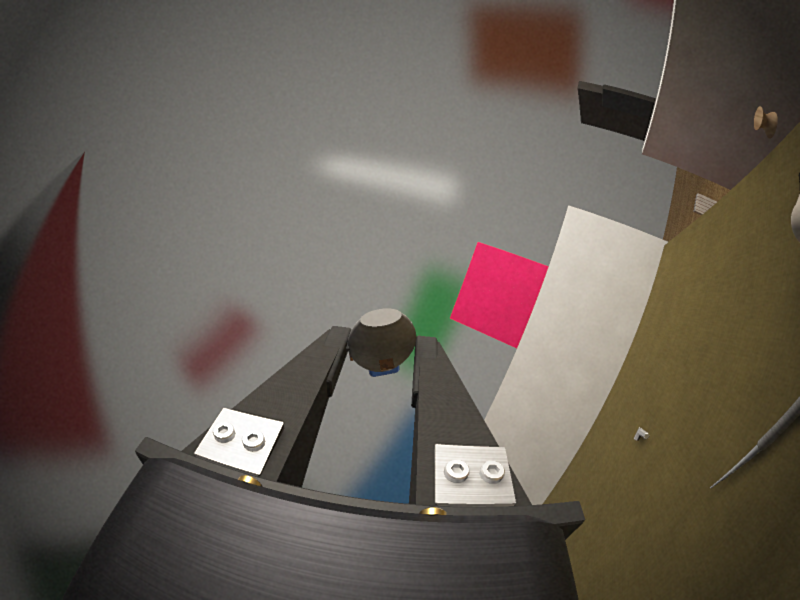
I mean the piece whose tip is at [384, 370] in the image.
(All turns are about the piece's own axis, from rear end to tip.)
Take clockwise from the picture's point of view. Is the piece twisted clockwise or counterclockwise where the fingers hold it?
counterclockwise
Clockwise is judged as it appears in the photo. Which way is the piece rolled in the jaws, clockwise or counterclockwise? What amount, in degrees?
counterclockwise, 18°
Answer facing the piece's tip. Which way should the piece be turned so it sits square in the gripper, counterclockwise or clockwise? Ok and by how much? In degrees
counterclockwise, 18°
